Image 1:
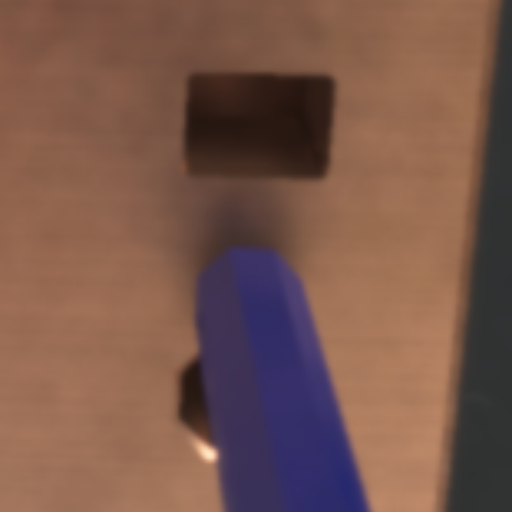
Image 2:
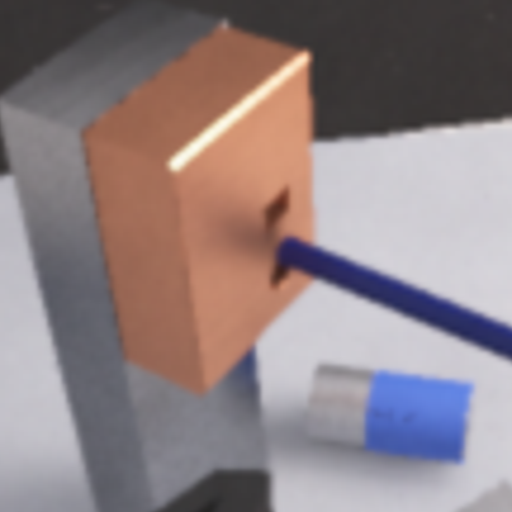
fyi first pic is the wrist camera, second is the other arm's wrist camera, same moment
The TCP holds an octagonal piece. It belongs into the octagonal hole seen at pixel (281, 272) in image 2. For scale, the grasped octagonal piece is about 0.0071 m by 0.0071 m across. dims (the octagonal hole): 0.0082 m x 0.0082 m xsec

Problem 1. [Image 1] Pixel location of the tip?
(247, 298)
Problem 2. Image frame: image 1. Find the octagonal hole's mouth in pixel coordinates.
(238, 399)
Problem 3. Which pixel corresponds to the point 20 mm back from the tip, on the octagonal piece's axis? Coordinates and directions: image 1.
(269, 396)
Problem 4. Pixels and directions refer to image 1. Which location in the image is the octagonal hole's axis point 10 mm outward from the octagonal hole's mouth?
(248, 449)
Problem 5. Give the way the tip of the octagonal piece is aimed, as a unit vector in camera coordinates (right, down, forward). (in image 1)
[0.08, -0.40, 0.91]
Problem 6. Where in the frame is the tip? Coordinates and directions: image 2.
(284, 249)
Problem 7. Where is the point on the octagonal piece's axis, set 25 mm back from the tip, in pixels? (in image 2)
(377, 287)
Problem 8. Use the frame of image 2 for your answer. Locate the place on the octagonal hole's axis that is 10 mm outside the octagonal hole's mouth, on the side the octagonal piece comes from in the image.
(317, 287)
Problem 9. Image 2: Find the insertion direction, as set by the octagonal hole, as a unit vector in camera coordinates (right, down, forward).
[-0.86, -0.39, 0.34]
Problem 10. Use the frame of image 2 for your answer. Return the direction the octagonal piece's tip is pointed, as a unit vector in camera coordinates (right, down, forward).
[-0.86, -0.39, 0.34]
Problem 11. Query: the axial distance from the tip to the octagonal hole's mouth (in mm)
1.4
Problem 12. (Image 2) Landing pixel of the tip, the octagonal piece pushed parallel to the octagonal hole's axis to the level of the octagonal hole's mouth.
(279, 247)
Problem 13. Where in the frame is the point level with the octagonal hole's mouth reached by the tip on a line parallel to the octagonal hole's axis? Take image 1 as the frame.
(246, 292)
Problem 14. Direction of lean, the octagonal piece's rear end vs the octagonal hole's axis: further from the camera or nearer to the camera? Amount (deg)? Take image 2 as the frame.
0.0°
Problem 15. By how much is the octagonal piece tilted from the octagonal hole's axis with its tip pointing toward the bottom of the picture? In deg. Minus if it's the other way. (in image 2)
0.0
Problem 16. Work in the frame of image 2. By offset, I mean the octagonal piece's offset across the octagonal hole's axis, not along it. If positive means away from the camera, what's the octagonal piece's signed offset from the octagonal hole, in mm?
-5.7 mm
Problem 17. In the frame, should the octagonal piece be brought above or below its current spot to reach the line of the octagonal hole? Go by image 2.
Below
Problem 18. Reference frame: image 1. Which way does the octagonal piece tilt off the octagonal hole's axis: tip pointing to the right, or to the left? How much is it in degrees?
0.0°
